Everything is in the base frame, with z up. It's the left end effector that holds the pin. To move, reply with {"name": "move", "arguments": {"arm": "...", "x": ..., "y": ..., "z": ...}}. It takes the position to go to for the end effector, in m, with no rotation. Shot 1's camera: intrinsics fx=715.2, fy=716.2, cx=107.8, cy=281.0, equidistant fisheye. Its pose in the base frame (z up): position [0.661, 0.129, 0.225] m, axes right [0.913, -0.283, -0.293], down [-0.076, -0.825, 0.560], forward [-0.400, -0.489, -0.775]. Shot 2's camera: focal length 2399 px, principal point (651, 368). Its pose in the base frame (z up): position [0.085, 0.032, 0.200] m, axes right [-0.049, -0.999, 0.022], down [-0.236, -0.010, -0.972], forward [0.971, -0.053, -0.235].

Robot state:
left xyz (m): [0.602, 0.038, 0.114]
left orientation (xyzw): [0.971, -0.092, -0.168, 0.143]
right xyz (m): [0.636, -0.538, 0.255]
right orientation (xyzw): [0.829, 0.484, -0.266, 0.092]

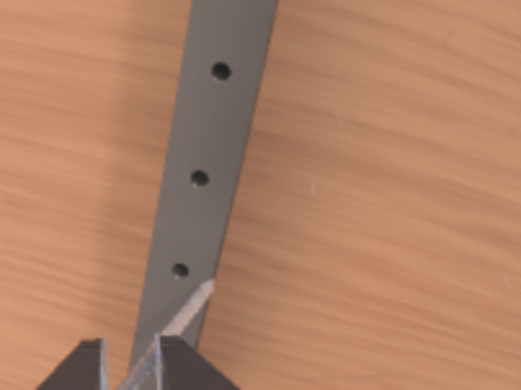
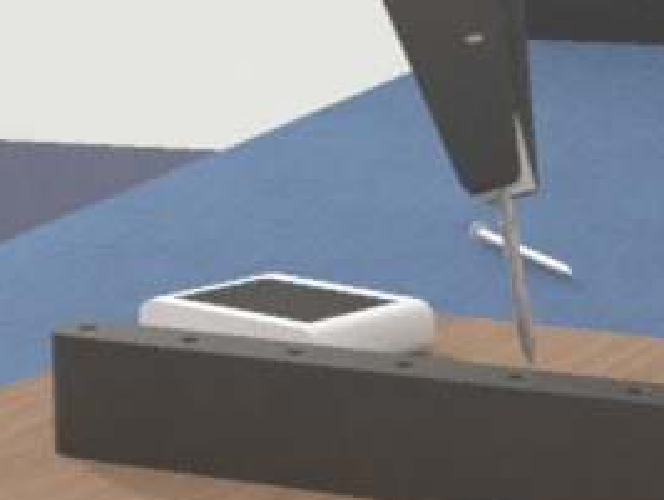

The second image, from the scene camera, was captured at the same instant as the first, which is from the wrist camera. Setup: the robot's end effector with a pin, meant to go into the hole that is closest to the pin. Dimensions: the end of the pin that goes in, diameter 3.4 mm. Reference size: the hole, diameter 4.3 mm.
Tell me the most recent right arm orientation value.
[0.829, 0.484, -0.266, 0.092]
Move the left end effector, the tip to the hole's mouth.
{"name": "move", "arguments": {"arm": "left", "x": 0.594, "y": 0.041, "z": 0.113}}
